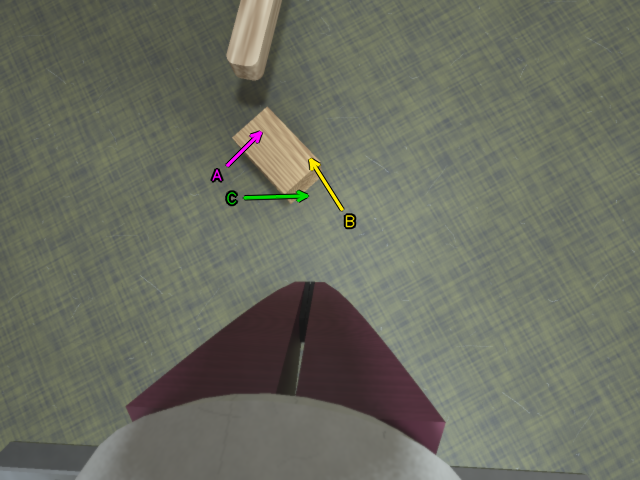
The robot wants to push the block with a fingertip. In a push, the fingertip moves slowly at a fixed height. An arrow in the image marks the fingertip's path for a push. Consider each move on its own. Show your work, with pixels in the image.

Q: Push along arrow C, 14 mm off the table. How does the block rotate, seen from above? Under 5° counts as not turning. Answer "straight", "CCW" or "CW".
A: Center of mass: (279, 158)
Path: (245, 197) to (306, 195)
Looking along the push, its line passes 30 mm right of the center of mass.
Pushing on the right turns it counterclockwise.
Answer: CCW

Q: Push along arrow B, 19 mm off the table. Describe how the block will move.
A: Center of mass: (279, 158)
Path: (341, 209) to (310, 160)
Looking along the push, its line passes 18 mm right of the center of mass.
Pushing on the right turns it counterclockwise.
Answer: It slides, and turns counterclockwise by about 15° (seen from above).
